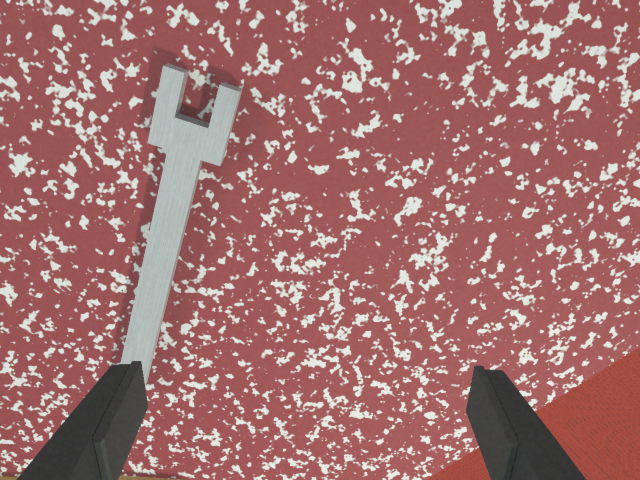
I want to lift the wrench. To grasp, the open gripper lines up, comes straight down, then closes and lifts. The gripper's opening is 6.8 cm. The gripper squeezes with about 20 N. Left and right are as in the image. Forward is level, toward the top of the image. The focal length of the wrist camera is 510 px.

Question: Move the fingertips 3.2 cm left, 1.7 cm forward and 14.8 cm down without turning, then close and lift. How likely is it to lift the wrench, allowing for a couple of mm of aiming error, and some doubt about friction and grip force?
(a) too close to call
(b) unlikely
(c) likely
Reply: b
